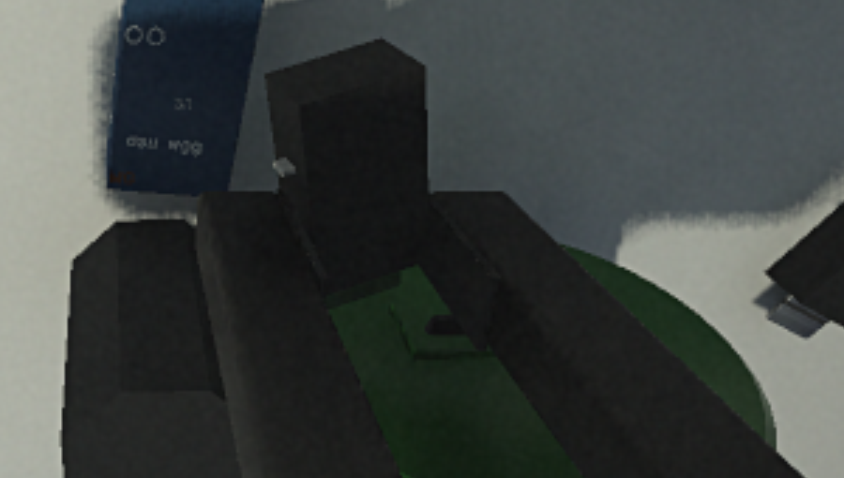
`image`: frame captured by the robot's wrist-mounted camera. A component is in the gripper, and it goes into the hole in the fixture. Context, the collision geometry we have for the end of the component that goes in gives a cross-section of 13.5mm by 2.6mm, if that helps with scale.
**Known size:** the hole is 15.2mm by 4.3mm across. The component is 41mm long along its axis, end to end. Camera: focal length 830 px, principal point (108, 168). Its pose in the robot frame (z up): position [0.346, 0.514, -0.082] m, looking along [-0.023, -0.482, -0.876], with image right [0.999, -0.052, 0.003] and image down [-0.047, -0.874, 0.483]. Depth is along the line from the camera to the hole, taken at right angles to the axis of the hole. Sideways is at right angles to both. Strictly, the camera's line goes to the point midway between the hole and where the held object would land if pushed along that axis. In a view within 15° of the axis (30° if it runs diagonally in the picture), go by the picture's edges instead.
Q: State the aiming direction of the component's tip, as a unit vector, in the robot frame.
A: [0.16, -0.99, -0.04]

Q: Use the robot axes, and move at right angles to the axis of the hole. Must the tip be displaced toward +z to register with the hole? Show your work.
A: Move to the right ≈ 17.9 mm, along [0.92, 0.00, 0.39]
Move away from the viewer ≈ 9.1 mm, along [0.39, 0.00, -0.92]
z: 17.9 × 0.39 + 9.1 × -0.92 = -1.4 mm
Answer: No

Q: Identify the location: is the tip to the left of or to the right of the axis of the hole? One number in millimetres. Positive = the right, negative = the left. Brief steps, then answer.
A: Tip at (359, 293), hole at (471, 324)
Gap along the axis ≈ 8.5 mm
Pushed straight in, it lands at (355, 334)
Its miss has a component of 113.7 px to the left
Scale that way ≈ 6.36 px/mm
Offset = 113.7 / 6.36 = 17.9 mm
Answer: -17.9

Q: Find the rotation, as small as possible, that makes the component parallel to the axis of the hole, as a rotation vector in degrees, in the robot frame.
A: [-2, 0, -9]

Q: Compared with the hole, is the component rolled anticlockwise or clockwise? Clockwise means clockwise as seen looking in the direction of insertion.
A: Anticlockwise

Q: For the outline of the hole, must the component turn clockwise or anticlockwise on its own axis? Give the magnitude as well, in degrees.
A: Clockwise, 13 degrees

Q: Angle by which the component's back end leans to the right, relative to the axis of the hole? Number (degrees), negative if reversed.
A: -8

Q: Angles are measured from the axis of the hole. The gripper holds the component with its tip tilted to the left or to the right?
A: The tip is tilted to the right.

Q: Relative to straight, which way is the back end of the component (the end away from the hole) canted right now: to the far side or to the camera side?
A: Camera side

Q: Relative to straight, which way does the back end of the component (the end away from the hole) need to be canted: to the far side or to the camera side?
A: Far side

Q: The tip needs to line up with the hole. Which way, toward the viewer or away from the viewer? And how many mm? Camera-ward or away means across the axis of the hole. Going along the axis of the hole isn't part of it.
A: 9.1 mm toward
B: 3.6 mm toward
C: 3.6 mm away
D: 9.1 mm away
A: D

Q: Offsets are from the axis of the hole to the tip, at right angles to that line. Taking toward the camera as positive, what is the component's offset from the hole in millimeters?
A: 9.1 mm

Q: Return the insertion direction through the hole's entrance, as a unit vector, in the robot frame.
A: [0.00, -1.00, 0.00]
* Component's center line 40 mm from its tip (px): (342, 75)
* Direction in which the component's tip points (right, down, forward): [0.21, 0.84, 0.51]
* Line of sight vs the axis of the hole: 53 degrees
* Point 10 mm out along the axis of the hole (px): (481, 276)
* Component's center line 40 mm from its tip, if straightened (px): (386, 65)
